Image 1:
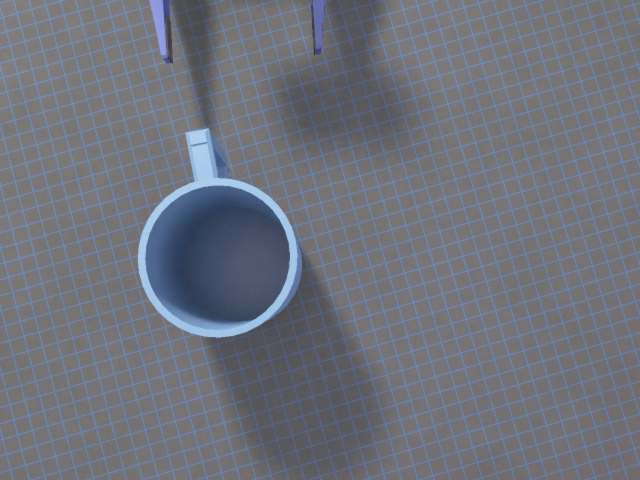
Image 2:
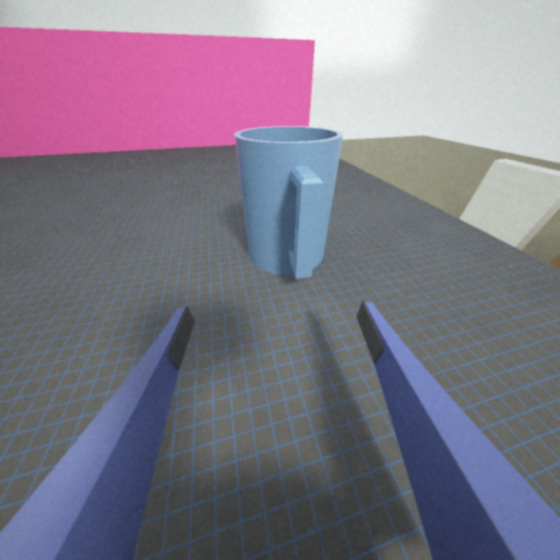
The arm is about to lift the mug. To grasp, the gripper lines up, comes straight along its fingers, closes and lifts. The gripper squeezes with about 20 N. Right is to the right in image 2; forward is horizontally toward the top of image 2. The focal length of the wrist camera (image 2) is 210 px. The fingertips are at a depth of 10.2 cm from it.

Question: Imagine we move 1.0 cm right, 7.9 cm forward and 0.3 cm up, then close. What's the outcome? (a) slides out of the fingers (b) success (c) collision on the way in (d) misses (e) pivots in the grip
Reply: b

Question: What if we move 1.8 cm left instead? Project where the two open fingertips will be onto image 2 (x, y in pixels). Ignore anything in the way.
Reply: (154, 314) and (322, 309)

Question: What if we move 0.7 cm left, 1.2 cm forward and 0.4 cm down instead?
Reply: (188, 301) and (338, 297)

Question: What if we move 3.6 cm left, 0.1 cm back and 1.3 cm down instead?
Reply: (128, 331) and (285, 326)
